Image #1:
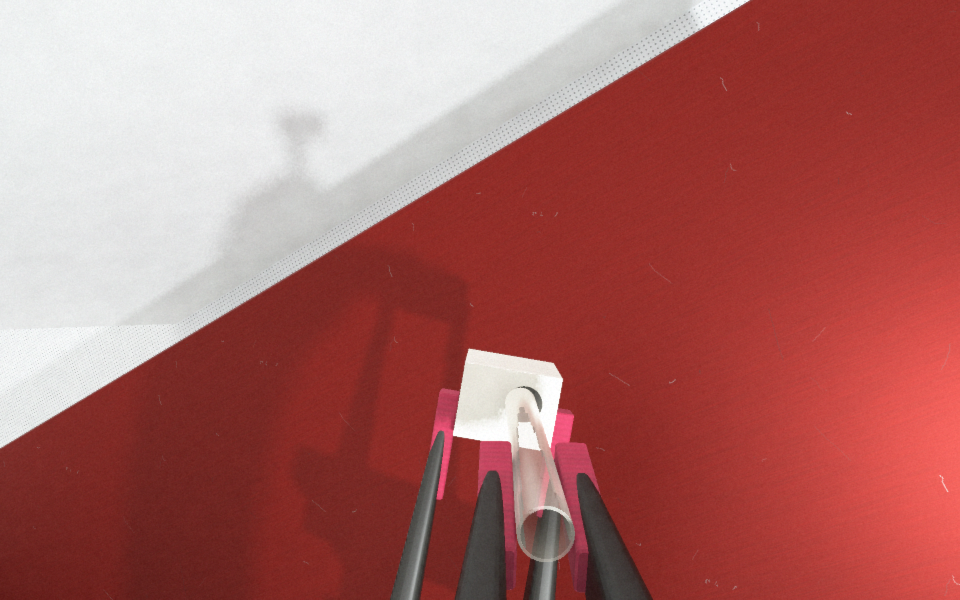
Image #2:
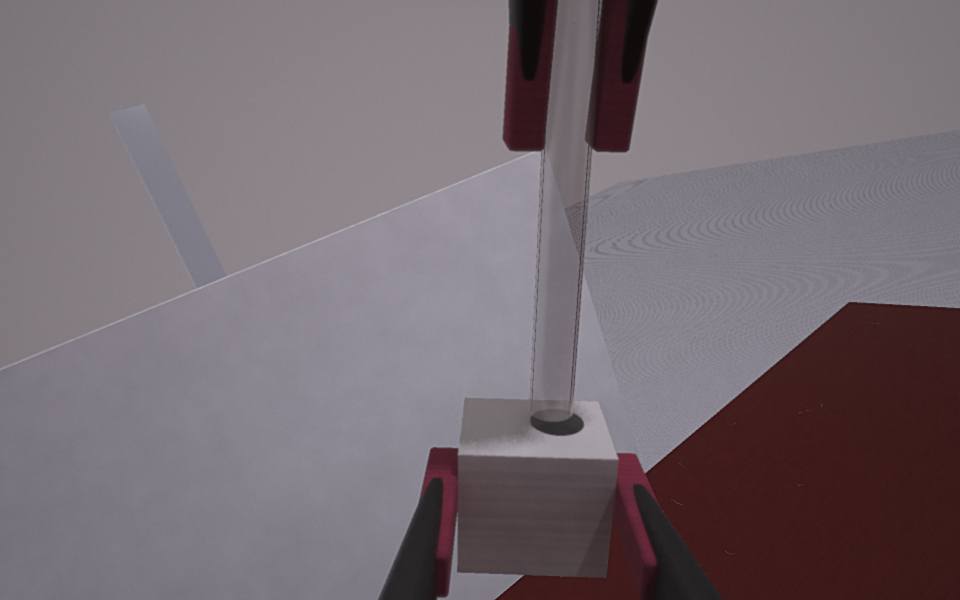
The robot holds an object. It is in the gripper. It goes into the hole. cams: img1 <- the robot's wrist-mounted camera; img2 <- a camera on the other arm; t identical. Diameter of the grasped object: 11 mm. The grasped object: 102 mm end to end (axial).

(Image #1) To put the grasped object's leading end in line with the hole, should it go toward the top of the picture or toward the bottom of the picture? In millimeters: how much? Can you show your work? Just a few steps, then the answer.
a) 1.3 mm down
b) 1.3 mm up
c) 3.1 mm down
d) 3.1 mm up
Leading end at (520, 402), hole at (524, 404)
Gap along the axis ≈ 2.5 mm
Pushed straight in, it lands at (520, 401)
Its miss has a component of 3.4 px toward the top of the picture
Scale that way ≈ 2.7 px/mm
Offset = 3.4 / 2.7 = 1.3 mm
Answer: a

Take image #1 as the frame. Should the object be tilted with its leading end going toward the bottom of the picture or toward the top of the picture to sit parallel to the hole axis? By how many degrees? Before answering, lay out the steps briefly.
Leading end at (520, 402)
50 mm back along its center line: (528, 446)
If it were straight, that would be at (528, 446)
The difference has a component of 0.0 px toward the bottom of the picture
At about 3.54 px/mm, that's 0.0 / 3.54 = 0.0 mm
Its tail end leans asin(0.0 / 50) = 0° that way
Answer: 0 deg
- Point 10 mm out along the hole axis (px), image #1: (525, 411)
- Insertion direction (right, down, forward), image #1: [0.02, -0.07, 1.00]
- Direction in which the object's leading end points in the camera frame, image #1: [0.02, -0.07, 1.00]
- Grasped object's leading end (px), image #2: (550, 410)
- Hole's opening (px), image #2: (556, 421)
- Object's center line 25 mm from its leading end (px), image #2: (556, 316)
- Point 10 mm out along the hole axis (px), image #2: (559, 385)
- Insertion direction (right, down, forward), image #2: [-0.02, 0.95, 0.31]
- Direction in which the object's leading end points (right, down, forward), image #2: [-0.02, 0.95, 0.31]
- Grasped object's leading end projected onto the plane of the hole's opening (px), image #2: (549, 419)
